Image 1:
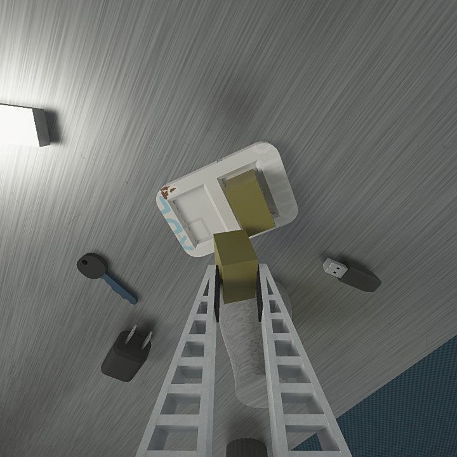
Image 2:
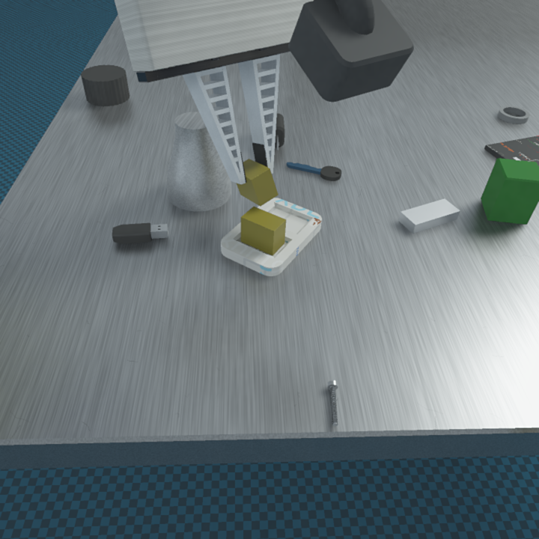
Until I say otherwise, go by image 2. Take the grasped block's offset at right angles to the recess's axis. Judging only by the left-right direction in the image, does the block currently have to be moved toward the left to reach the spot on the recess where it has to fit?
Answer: No
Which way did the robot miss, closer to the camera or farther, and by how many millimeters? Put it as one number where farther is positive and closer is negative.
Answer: -2.2 mm
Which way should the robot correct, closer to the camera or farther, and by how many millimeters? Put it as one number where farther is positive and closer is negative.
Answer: +2.2 mm
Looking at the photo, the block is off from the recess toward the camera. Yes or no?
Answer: Yes
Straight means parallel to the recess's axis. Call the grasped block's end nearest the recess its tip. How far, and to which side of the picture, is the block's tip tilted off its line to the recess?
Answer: 18.2° to the right
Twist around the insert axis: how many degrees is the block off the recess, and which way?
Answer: 22.1°, clockwise
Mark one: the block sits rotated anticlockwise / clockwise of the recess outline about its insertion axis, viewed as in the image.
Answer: clockwise
